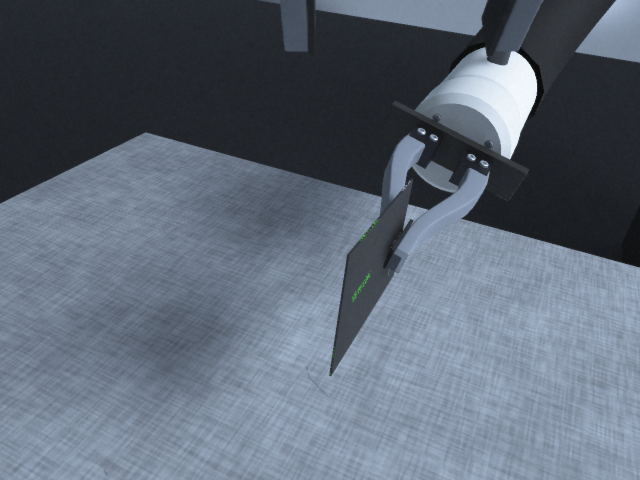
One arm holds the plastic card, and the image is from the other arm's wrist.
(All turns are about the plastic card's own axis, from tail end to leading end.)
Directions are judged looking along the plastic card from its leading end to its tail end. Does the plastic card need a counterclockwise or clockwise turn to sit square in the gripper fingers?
clockwise

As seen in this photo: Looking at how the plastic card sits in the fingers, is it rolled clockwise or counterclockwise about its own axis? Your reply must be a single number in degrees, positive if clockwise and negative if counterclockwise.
-15

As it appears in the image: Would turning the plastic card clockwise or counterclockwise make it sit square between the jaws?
clockwise

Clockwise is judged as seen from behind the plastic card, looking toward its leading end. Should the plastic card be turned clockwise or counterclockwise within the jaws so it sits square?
counterclockwise
